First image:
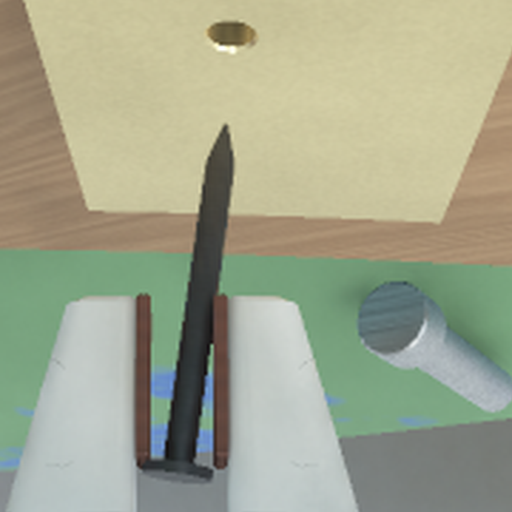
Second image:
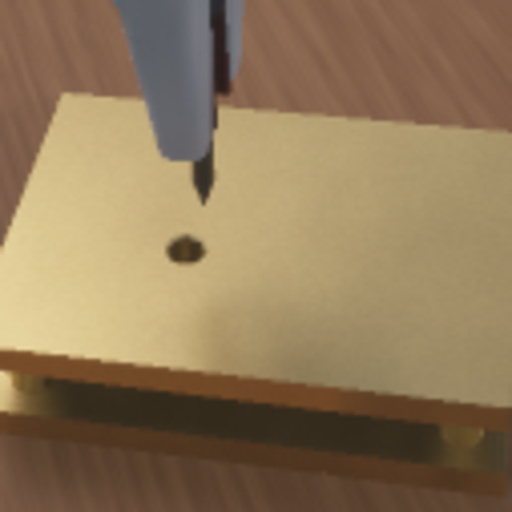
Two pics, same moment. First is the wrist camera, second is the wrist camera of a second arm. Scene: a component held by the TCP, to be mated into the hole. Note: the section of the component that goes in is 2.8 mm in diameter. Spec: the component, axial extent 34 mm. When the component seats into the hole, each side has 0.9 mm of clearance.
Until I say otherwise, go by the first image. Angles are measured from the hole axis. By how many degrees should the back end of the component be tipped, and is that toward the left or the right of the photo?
5.0°, toward the right.

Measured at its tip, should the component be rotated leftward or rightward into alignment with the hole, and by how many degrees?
Leftward, 5.0°

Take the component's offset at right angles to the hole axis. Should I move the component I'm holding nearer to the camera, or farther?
I should move it nearer.

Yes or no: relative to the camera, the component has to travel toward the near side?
Yes

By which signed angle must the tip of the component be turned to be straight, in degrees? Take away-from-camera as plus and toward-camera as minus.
+2.8°

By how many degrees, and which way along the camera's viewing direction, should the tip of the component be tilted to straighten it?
2.8° away from the camera
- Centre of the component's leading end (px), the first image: (226, 124)
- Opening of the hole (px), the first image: (230, 36)
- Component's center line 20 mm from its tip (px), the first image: (198, 323)
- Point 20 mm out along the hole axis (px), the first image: (223, 222)
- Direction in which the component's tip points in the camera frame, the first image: [0.14, -0.96, 0.23]
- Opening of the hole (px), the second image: (186, 249)
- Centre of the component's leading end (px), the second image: (203, 203)
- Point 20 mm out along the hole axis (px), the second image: (177, 128)
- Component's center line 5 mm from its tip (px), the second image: (203, 176)
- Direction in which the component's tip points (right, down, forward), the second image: [0.03, 0.76, 0.65]
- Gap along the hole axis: 8 mm
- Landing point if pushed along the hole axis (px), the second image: (207, 252)
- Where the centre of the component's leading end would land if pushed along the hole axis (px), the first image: (228, 52)

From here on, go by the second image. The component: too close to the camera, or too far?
Too close

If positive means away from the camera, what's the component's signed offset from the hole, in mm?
-1 mm

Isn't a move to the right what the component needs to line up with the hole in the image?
No

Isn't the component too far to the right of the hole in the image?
Yes
